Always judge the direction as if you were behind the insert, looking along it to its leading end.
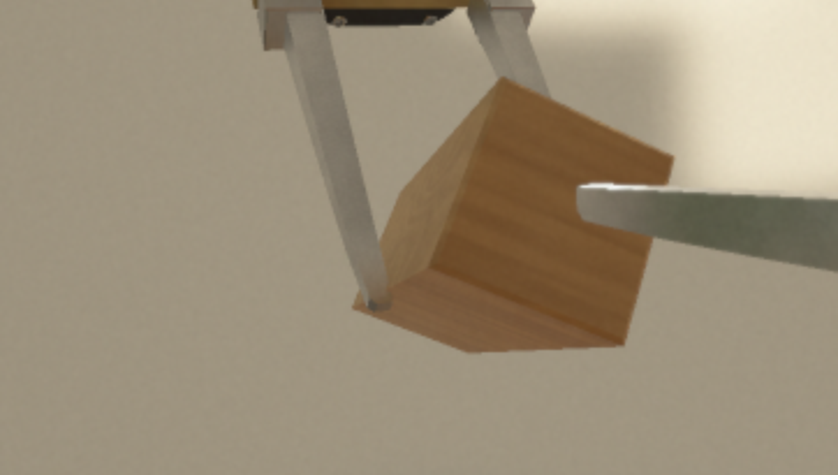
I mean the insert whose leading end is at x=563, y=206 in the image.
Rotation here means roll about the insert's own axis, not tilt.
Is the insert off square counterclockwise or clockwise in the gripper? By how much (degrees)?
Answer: 30.5° counterclockwise

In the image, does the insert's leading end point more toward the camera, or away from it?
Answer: toward

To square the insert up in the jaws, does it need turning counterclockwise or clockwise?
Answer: clockwise
